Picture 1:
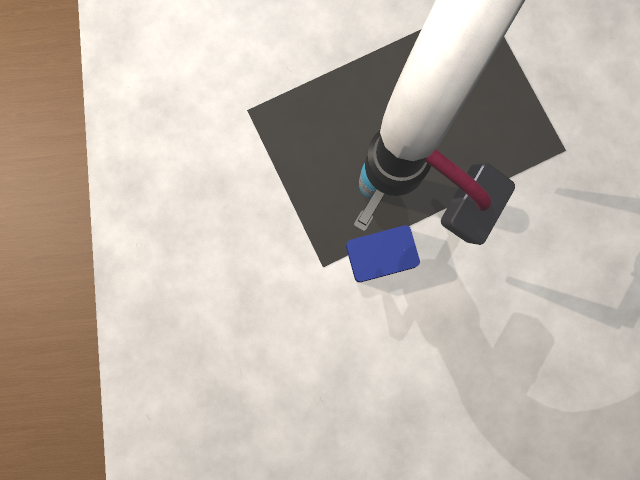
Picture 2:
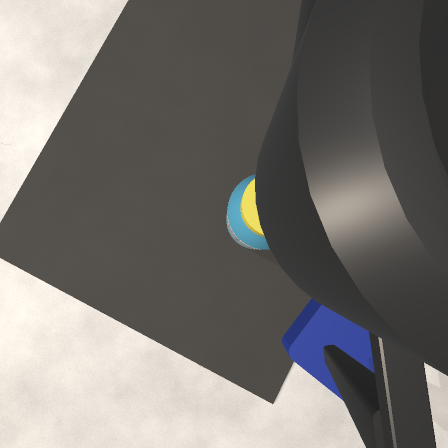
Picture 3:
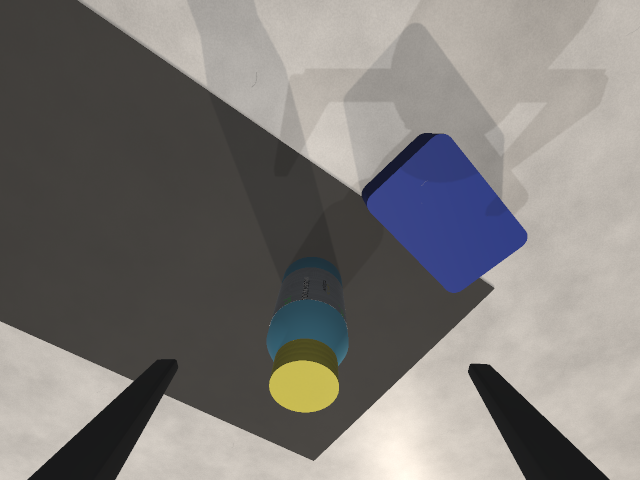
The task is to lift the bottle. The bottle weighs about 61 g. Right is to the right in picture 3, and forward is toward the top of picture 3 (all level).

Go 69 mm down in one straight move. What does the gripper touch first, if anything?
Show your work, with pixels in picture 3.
Path of the gripper's tip: [322, 366] to [323, 275]
Height above the table: 85 mm to 16 mm
After 57 mm, the body of the gripper hits the bottle at [298, 359].
Answer: The bottle
